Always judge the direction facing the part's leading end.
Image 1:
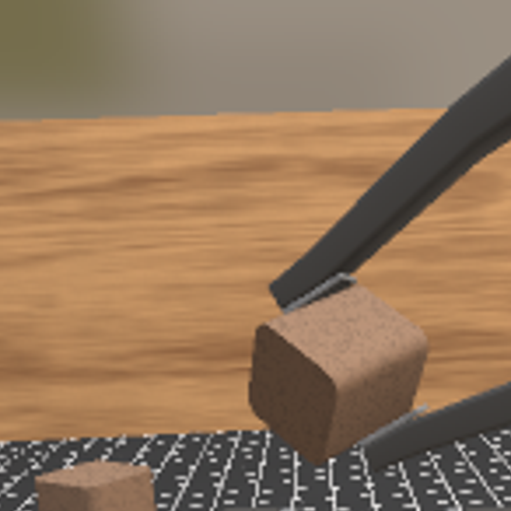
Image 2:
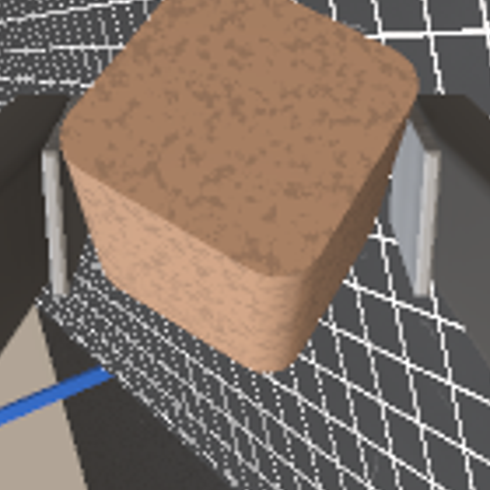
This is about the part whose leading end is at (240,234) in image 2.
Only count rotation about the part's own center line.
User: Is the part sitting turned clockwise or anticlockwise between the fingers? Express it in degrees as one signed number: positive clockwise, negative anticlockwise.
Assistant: -32

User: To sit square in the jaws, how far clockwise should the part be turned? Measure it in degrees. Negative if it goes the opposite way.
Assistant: 32
